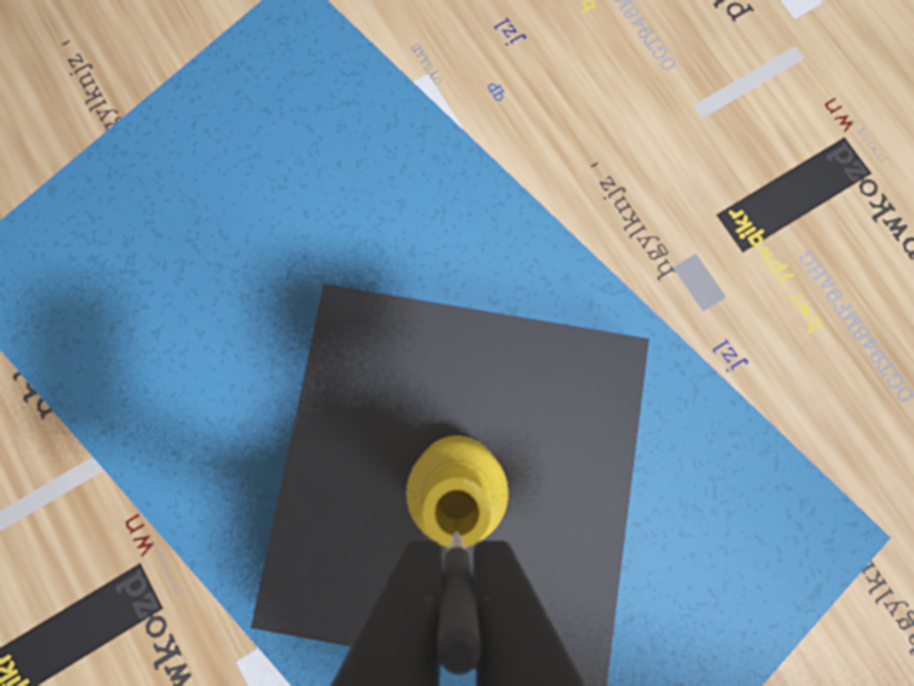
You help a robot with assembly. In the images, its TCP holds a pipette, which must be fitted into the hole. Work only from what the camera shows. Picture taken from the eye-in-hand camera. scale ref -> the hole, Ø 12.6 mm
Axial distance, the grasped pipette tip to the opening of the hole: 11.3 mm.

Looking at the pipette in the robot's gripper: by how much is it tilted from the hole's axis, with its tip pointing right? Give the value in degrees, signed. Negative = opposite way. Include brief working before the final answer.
Tip at [456, 533]
50 mm back along its center line: [458, 608]
If it were straight, that would be at [455, 610]
The difference has a component of 2.4 px right
At about 6.36 px/mm, that's 2.4 / 6.36 = 0.4 mm
Its back end leans asin(0.4 / 50) = 0° that way
Answer: 0
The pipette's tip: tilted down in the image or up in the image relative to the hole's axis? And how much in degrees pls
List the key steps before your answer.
Tip at [456, 533]
50 mm back along its center line: [458, 608]
If it were straight, that would be at [455, 610]
The difference has a component of 2.1 px up in the image
At about 6.76 px/mm, that's 2.1 / 6.76 = 0.3 mm
Its back end leans asin(0.3 / 50) = 0° that way
Answer: 0°
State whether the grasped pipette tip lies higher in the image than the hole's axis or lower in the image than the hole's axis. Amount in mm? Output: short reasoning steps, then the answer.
Tip at [456, 533], hole at [457, 512]
Gap along the axis ≈ 11.3 mm
Pushed straight in, it lands at [456, 523]
Its miss has a component of 11.1 px down in the image
Scale that way ≈ 3.74 px/mm
Offset = 11.1 / 3.74 = 3.0 mm
Answer: 3.0 mm lower
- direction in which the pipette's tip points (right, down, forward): [-0.01, 0.14, 0.99]
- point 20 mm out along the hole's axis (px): [456, 529]
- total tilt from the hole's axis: 1°
